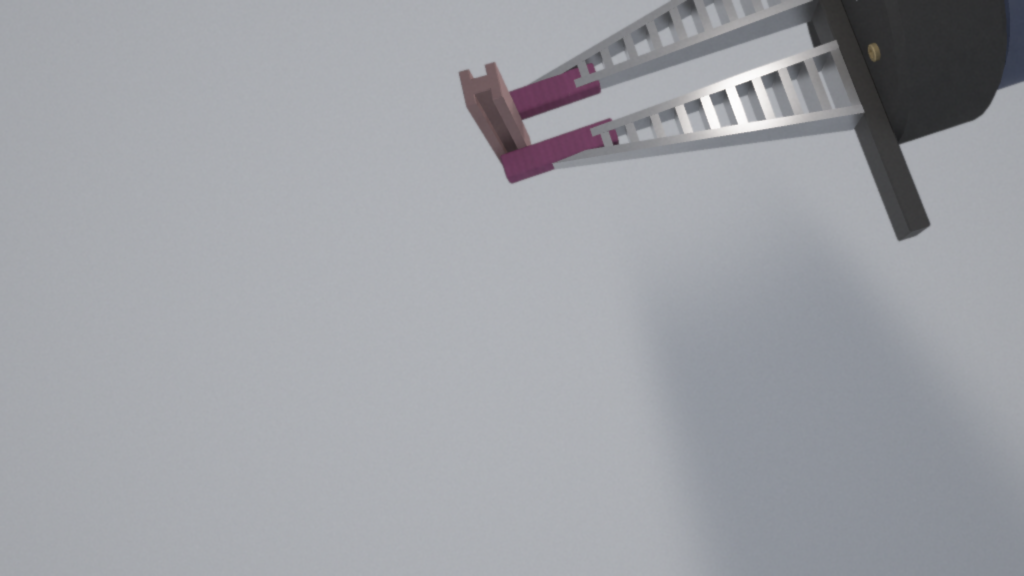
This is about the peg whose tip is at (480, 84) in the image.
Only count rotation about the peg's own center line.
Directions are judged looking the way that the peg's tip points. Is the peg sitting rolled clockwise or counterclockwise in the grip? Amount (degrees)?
Counterclockwise, 4 degrees
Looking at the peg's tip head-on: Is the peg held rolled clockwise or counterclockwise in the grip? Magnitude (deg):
Clockwise, 4 degrees
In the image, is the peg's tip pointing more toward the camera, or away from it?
Toward
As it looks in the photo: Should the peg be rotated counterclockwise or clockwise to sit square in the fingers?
Counterclockwise
